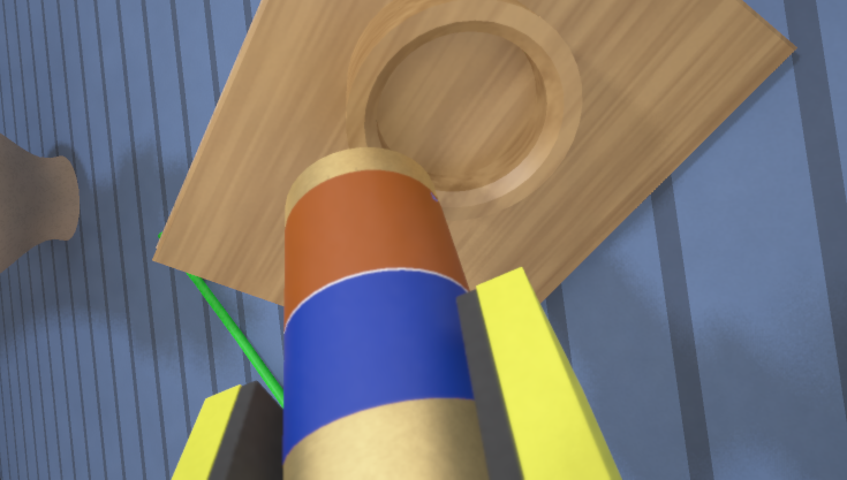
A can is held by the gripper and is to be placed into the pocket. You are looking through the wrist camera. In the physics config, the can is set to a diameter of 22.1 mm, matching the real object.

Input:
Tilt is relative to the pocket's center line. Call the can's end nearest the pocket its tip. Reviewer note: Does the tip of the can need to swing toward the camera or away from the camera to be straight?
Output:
The tip needs to swing 10° away from the camera.

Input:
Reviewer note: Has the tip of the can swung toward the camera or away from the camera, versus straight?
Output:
The tip has swung 10° toward the camera.

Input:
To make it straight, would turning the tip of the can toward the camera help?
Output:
No

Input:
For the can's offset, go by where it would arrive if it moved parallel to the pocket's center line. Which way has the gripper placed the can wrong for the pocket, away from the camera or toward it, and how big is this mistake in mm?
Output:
Away from the camera, 7.6 mm.

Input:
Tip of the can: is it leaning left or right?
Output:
Left.

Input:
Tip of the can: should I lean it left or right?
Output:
Right.

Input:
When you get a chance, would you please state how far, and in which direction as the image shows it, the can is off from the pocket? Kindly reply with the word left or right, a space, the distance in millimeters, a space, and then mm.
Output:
left 17.1 mm

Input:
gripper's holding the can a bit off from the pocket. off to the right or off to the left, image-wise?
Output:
to the left
